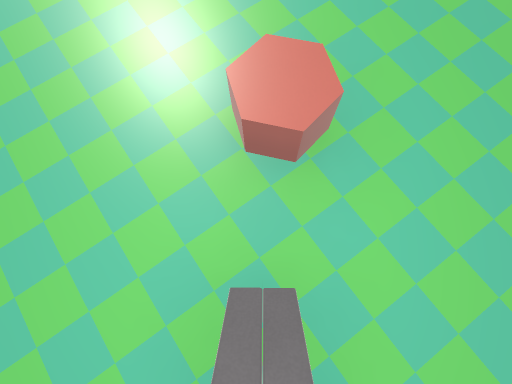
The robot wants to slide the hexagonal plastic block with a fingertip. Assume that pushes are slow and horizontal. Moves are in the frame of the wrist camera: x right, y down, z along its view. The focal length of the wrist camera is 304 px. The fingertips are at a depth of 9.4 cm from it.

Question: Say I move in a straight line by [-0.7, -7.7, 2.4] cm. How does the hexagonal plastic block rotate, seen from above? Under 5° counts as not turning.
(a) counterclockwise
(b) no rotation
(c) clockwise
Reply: c

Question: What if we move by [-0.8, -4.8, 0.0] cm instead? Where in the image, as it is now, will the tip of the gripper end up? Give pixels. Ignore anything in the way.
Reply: [237, 155]
